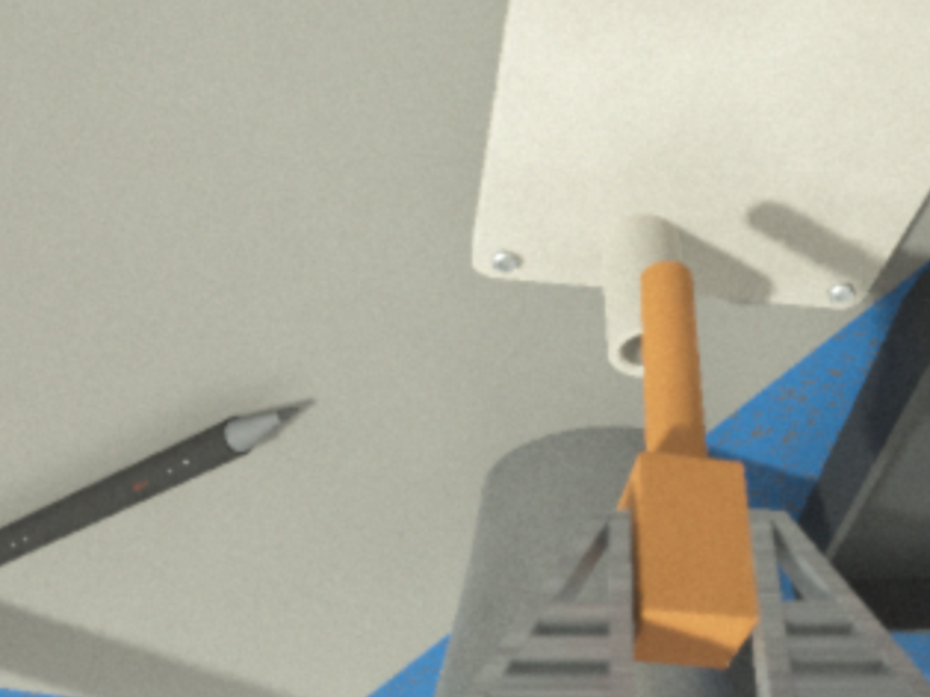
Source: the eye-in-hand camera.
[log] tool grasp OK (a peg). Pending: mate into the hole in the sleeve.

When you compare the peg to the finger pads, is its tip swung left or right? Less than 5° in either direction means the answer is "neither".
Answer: neither
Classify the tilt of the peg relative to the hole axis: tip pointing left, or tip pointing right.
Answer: Right
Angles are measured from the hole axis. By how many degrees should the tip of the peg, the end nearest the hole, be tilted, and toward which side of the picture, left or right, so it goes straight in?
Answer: 2° to the left
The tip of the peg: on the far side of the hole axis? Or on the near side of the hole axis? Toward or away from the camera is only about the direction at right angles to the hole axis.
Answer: Near side
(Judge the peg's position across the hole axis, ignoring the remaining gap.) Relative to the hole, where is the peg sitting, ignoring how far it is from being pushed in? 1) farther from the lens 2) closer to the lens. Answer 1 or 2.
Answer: 2
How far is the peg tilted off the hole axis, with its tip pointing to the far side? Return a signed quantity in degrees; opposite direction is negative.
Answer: 3
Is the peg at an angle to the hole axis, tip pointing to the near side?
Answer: No
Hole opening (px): (650, 352)
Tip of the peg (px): (666, 279)
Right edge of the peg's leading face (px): (692, 277)
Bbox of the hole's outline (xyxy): [621, 334, 680, 369]
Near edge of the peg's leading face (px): (664, 261)
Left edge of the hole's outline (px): (621, 355)
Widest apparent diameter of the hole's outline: 59 px
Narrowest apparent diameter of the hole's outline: 35 px
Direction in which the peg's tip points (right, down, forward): [0.00, -0.75, 0.66]
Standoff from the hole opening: 2.8 mm
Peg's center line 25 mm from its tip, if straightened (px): (683, 434)
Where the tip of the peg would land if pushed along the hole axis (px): (664, 264)
